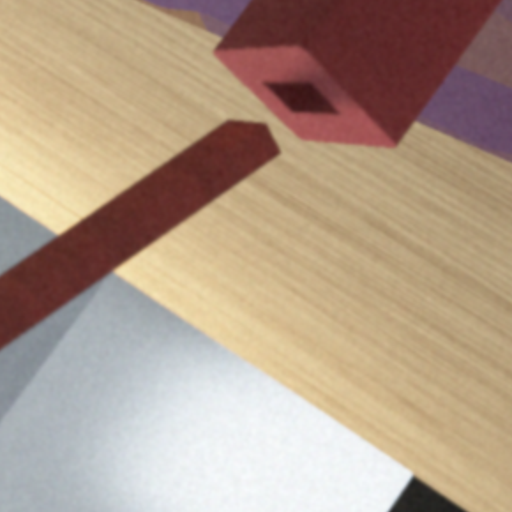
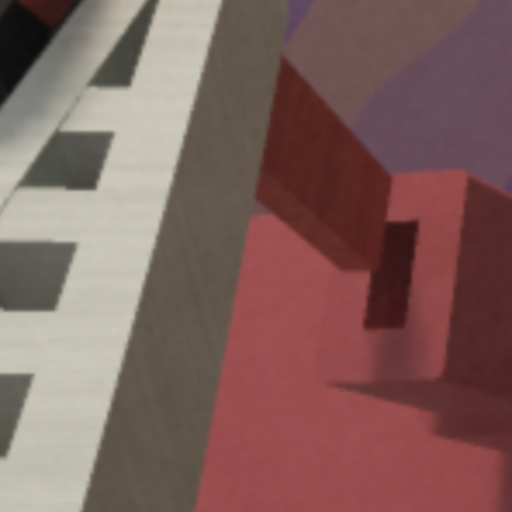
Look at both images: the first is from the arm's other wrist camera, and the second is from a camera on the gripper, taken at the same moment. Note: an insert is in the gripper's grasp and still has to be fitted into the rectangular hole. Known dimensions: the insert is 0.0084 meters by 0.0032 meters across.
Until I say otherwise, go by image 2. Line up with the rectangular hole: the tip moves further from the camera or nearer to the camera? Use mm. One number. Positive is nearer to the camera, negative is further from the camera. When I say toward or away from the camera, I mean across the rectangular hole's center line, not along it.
1.1
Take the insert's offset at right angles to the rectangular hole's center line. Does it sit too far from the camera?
Yes.
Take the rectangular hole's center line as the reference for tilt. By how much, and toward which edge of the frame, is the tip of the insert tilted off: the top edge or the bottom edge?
7° toward the bottom edge
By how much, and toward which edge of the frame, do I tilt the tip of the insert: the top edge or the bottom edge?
7° toward the top edge
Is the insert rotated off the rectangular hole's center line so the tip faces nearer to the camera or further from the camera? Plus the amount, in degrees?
17° further
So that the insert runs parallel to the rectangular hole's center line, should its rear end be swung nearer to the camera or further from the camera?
further
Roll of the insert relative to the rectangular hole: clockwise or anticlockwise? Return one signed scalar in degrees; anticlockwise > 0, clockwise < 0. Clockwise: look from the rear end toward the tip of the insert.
0
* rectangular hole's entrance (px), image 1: (300, 98)
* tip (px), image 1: (254, 135)
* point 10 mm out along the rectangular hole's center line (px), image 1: (237, 183)
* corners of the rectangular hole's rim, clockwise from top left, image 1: (261, 82), (310, 82), (342, 114), (291, 112)
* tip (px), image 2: (367, 223)
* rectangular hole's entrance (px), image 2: (391, 274)
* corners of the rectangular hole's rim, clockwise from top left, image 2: (378, 222), (419, 219), (405, 328), (362, 330)
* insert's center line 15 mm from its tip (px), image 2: (316, 174)
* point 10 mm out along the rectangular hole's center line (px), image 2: (324, 249)
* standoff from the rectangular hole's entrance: 4.6 mm
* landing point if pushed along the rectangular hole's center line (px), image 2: (397, 236)
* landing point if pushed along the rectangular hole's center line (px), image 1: (282, 97)
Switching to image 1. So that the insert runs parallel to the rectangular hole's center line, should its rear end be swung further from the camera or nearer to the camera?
further
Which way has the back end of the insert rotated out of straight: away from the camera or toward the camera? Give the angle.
Toward the camera, 6°
